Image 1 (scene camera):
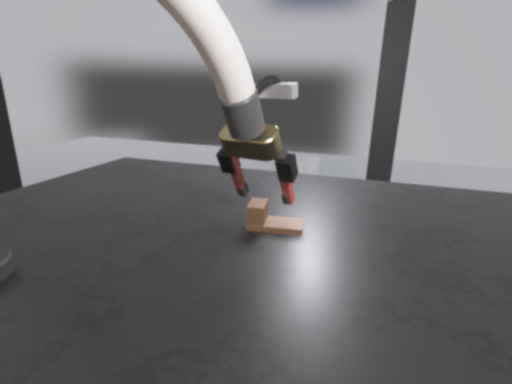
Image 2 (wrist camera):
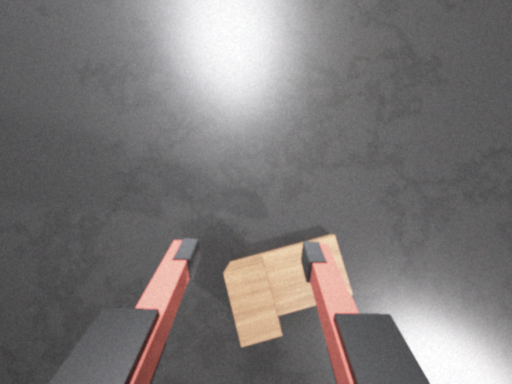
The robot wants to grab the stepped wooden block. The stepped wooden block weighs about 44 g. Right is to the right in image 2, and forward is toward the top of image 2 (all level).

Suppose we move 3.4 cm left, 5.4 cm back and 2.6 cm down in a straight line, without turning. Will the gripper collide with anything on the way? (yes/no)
yes
